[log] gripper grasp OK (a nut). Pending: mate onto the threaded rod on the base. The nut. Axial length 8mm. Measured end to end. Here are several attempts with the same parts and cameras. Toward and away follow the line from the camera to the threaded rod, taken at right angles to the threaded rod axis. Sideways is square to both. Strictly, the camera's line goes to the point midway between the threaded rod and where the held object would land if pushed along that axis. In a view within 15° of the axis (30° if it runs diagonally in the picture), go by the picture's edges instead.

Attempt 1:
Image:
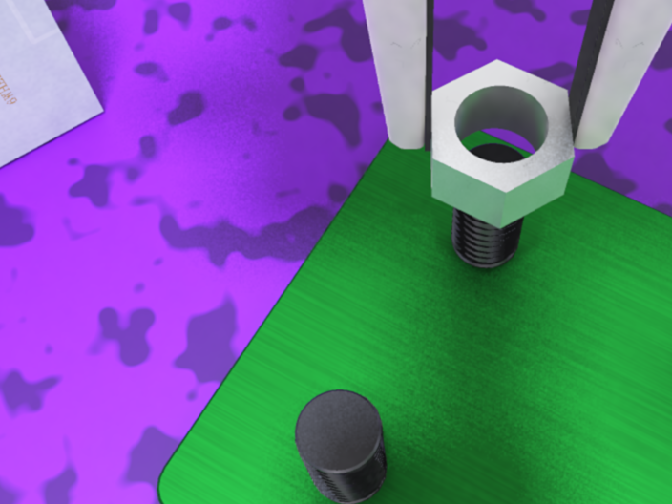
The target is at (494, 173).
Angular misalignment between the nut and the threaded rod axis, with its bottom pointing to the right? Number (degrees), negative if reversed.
0.0
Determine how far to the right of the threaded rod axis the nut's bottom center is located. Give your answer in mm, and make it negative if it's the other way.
0.0
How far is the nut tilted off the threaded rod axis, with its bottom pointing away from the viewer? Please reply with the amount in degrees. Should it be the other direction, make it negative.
0.0
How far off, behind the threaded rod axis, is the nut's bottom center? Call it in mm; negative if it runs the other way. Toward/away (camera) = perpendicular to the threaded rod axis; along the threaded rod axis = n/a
0.0
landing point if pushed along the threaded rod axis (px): (494, 173)
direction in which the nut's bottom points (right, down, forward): [0.00, 0.41, 0.91]
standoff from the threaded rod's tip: 2.0 mm

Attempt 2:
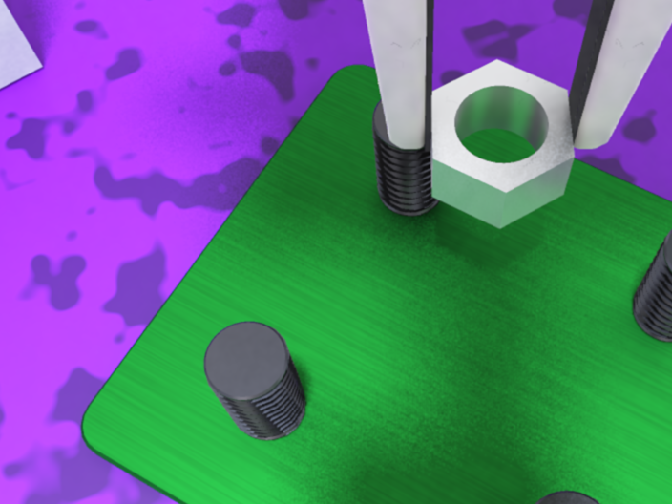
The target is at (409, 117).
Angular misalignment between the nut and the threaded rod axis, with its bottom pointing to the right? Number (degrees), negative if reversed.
0.0
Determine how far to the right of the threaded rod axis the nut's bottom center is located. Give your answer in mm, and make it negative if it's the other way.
11.2
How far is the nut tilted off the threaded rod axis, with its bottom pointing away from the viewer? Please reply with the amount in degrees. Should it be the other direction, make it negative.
0.0
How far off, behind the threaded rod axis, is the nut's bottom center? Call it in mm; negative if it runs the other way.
-7.4
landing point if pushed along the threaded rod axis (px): (494, 170)
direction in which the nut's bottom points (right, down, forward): [0.00, 0.41, 0.91]
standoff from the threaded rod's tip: 1.2 mm

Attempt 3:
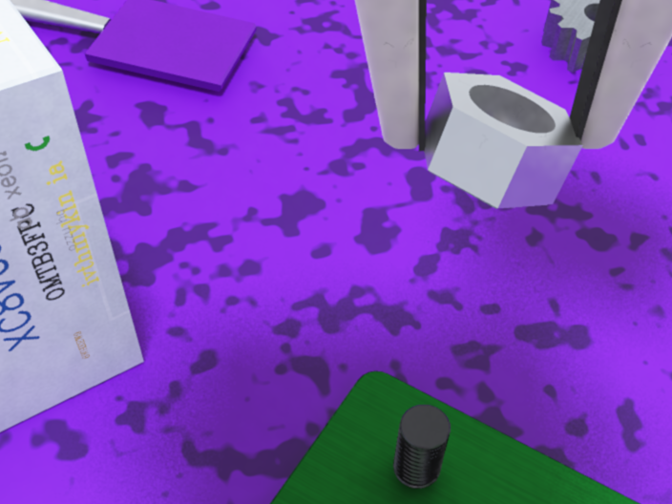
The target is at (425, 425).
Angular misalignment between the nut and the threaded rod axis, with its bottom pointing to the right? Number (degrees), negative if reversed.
-11.0
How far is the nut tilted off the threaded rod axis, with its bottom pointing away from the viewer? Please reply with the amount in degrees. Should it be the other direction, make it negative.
-18.0
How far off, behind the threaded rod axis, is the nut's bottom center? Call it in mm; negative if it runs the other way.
-3.9
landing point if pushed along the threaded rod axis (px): (425, 444)
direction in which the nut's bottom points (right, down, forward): [-0.33, 0.76, 0.56]
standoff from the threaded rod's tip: 70.4 mm

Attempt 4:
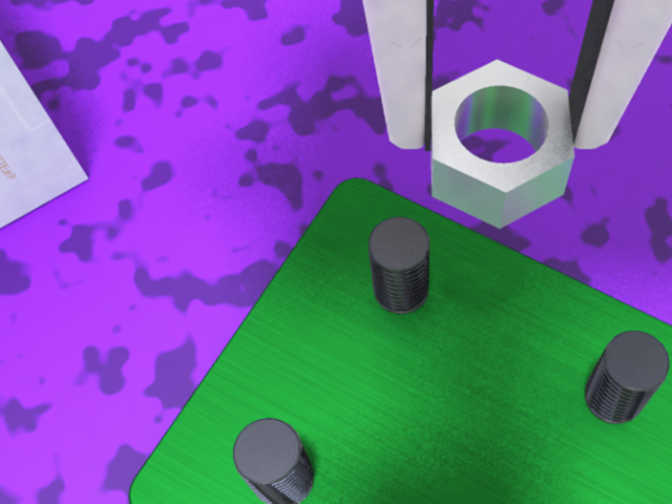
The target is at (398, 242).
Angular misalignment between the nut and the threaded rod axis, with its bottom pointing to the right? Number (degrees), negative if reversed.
0.0
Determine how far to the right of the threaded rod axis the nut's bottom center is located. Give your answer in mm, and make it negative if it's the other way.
12.9
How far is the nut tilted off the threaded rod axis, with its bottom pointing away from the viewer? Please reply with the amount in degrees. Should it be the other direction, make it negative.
0.0
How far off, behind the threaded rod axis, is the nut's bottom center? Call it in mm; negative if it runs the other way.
-4.2
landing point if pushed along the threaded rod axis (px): (480, 270)
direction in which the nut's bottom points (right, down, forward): [0.00, 0.41, 0.91]
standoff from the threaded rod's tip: 29.3 mm

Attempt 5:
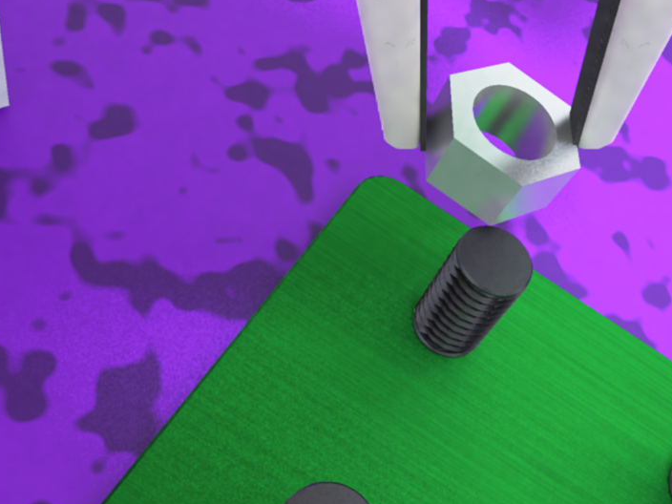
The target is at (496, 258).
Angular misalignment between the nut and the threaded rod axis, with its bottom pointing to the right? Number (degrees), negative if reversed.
-3.0
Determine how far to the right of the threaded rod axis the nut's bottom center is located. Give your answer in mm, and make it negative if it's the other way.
-7.5
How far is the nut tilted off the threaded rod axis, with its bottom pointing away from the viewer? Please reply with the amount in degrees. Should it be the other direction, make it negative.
-1.9
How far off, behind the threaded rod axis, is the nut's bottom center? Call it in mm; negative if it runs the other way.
10.7
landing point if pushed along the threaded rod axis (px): (481, 168)
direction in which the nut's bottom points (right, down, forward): [-0.37, 0.46, 0.81]
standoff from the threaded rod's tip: 0.6 mm

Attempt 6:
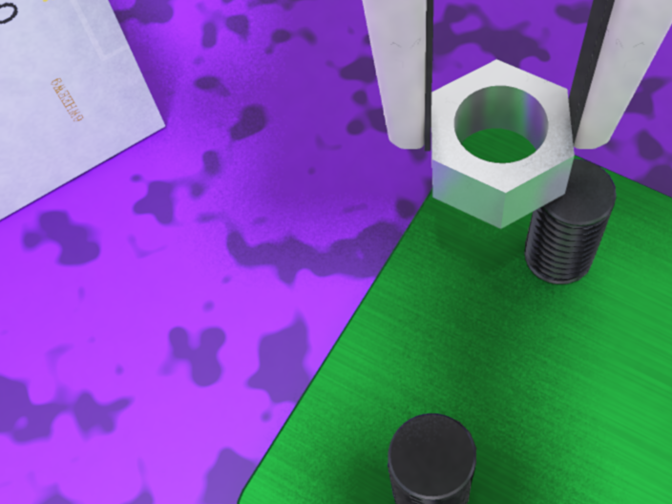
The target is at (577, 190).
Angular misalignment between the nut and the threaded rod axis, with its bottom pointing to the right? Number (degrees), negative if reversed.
0.9
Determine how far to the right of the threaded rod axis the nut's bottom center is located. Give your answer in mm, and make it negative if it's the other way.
-10.5
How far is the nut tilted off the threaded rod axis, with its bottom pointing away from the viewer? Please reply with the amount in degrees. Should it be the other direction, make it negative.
0.3
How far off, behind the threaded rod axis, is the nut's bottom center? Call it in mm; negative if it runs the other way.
0.4
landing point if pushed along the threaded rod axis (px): (495, 170)
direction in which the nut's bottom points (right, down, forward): [0.02, 0.41, 0.91]
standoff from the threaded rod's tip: 1.4 mm

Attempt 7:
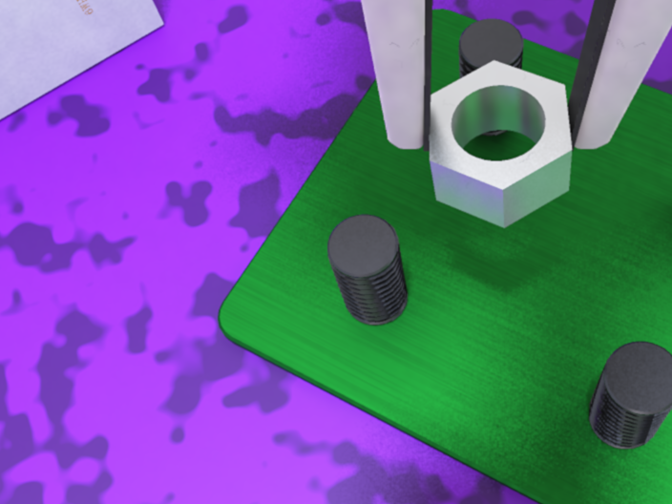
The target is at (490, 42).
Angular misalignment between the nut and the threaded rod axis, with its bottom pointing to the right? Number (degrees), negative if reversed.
2.7
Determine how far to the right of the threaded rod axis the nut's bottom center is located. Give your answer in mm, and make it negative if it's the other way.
1.6
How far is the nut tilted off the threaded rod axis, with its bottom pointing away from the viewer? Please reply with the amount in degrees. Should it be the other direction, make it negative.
-2.3
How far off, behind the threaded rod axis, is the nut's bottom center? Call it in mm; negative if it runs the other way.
-28.8
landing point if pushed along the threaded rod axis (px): (498, 211)
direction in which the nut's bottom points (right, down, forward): [0.11, 0.44, 0.89]
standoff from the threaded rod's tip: 11.3 mm

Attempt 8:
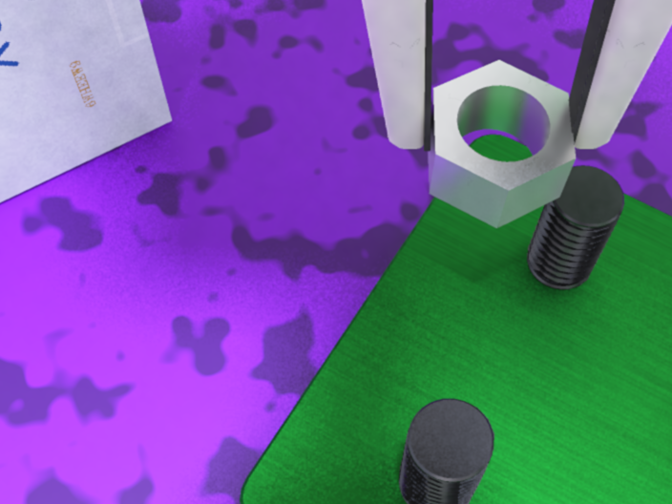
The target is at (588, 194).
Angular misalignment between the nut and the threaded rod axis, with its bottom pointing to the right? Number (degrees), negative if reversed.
-0.6
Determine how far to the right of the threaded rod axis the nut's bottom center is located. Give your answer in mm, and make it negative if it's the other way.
-12.7
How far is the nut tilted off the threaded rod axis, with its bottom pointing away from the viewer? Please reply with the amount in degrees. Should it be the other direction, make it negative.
1.7
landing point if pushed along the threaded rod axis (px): (487, 185)
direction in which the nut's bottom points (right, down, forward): [-0.08, 0.43, 0.90]
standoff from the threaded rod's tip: 4.3 mm
